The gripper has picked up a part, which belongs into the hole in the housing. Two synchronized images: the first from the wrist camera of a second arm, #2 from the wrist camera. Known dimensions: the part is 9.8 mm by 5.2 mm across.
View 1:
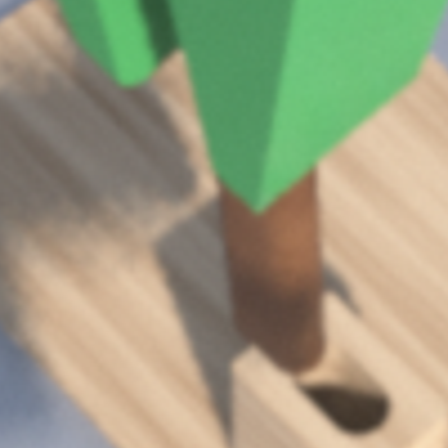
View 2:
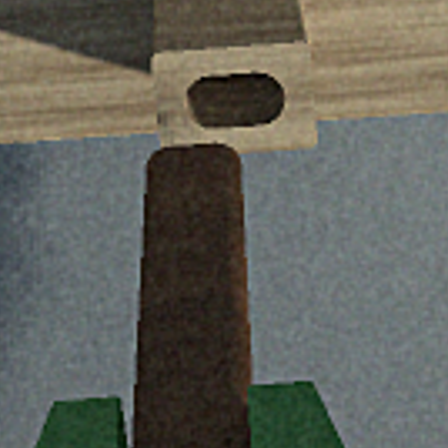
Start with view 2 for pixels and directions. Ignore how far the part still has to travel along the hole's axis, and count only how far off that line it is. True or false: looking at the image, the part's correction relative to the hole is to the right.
True

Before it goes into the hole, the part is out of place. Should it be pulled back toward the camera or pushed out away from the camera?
Pulled back

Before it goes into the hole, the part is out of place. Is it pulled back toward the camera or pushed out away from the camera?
Pushed out

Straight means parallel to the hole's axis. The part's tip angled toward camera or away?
toward

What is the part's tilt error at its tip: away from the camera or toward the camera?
The tip is off by 2.9° toward the camera.
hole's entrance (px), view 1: [340, 388]
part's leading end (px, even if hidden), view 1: [279, 335]
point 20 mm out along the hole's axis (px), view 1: [347, 278]
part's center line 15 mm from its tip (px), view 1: [272, 253]
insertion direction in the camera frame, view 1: [-0.02, 0.50, 0.87]
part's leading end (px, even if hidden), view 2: [193, 164]
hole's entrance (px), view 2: [234, 100]
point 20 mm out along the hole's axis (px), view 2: [241, 192]
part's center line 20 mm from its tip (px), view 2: [193, 276]
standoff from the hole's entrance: 7 mm
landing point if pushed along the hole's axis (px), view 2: [192, 132]
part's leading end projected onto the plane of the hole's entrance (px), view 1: [278, 374]
